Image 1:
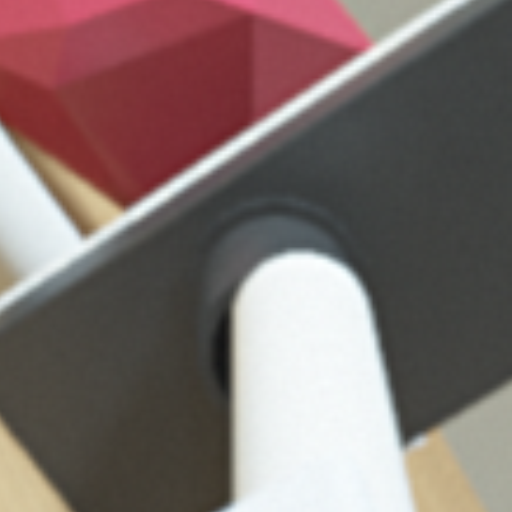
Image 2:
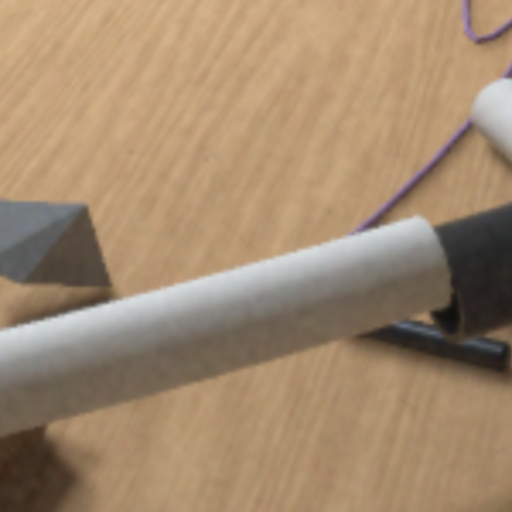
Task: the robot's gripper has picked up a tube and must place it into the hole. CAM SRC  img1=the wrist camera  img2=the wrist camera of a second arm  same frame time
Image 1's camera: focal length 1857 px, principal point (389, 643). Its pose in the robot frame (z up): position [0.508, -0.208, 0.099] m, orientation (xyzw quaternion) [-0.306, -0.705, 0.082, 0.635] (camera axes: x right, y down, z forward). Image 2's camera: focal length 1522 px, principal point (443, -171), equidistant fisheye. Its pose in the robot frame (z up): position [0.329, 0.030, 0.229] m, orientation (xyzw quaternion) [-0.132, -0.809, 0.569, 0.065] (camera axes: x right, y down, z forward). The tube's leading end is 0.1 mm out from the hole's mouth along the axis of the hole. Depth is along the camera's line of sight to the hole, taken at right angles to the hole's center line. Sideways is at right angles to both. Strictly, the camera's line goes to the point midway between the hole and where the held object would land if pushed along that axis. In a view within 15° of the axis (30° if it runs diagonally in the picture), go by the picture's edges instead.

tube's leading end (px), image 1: (301, 322)
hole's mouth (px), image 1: (281, 354)
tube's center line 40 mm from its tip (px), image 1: (313, 431)
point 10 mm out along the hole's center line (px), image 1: (283, 379)
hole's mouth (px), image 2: (437, 287)
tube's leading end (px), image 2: (430, 261)
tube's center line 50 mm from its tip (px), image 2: (159, 341)
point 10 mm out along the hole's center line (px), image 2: (385, 303)
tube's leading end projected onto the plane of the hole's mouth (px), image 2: (431, 261)
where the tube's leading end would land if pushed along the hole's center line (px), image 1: (301, 321)

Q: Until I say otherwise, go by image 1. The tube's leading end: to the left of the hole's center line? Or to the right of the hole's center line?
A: right

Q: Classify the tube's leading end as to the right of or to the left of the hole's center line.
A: right
